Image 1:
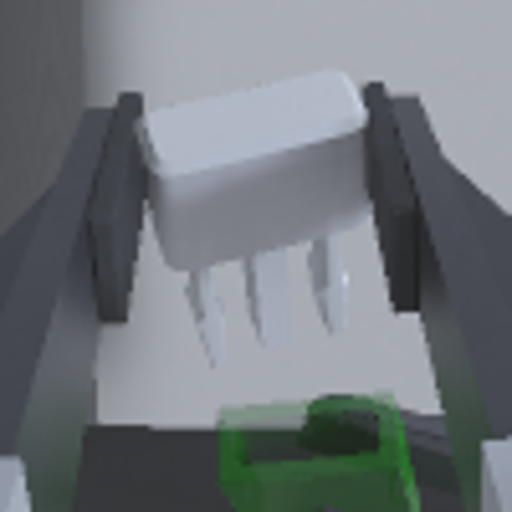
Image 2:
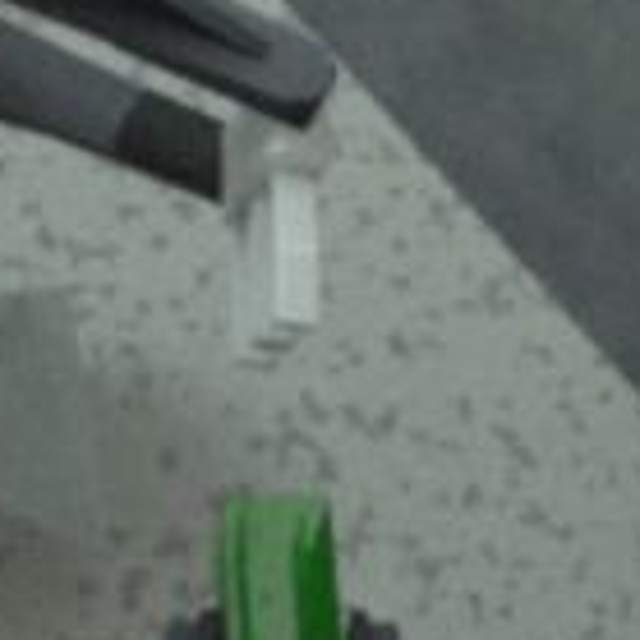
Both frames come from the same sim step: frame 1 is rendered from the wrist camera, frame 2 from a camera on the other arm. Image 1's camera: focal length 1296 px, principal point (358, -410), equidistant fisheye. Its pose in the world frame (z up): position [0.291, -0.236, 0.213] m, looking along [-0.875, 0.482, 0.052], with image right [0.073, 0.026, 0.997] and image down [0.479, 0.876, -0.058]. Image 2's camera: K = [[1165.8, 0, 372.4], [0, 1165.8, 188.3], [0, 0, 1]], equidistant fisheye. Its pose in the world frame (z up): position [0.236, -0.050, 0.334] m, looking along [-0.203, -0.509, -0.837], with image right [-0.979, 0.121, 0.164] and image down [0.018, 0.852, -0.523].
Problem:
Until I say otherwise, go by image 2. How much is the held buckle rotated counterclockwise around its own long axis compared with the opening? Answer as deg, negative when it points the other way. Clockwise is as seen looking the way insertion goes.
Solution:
+16

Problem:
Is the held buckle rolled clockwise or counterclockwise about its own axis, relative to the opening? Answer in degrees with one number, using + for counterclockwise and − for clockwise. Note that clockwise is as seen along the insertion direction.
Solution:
+16

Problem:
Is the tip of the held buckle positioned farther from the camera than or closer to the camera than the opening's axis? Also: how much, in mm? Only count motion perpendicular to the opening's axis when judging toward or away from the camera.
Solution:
0.6 mm farther

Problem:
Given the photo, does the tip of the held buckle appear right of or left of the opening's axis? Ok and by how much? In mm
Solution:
2.2 mm right

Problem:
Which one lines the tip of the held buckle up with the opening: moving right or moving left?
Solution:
Left

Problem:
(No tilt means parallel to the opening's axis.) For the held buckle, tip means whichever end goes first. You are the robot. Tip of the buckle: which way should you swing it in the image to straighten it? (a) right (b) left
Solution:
a

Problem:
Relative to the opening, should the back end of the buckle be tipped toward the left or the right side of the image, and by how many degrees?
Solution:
Toward the left side, 3 degrees

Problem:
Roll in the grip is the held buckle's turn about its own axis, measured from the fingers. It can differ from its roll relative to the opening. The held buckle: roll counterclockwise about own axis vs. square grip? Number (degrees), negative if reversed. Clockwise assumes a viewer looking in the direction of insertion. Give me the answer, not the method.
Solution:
+15

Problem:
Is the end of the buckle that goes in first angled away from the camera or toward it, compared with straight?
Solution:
away

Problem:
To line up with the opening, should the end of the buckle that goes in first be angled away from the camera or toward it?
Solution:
toward

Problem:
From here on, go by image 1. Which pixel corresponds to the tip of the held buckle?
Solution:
(271, 331)

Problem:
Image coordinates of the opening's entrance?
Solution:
(306, 437)

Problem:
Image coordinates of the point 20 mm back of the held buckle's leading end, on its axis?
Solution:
(260, 225)

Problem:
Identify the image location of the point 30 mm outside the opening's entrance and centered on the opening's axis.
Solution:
(264, 319)

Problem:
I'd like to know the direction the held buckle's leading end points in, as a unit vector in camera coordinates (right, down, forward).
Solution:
[0.01, 0.91, 0.41]

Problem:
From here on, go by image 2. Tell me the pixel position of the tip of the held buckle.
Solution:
(274, 346)

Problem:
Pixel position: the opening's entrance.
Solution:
(267, 528)

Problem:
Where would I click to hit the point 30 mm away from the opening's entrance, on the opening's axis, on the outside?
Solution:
(253, 298)

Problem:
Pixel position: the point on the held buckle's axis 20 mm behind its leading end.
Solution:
(274, 202)

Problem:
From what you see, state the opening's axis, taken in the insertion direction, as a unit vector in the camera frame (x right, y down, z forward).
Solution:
[0.10, 0.80, -0.59]

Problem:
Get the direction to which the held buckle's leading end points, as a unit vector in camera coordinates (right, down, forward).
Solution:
[0.04, 0.86, -0.50]

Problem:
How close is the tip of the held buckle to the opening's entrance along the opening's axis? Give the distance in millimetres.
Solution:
23.4 mm

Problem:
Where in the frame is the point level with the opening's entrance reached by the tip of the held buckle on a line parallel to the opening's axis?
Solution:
(287, 529)

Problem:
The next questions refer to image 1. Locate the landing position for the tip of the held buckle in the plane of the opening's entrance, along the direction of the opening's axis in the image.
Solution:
(302, 421)
